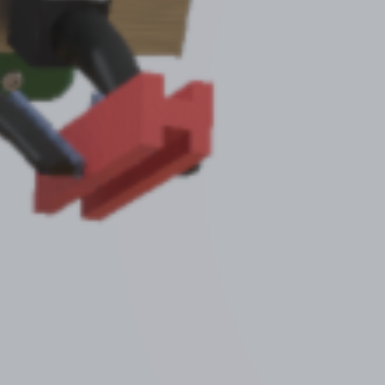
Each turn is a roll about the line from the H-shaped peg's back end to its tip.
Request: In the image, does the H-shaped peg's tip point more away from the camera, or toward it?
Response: Toward
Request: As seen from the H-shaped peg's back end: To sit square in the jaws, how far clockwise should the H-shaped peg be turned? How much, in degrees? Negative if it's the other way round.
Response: +8
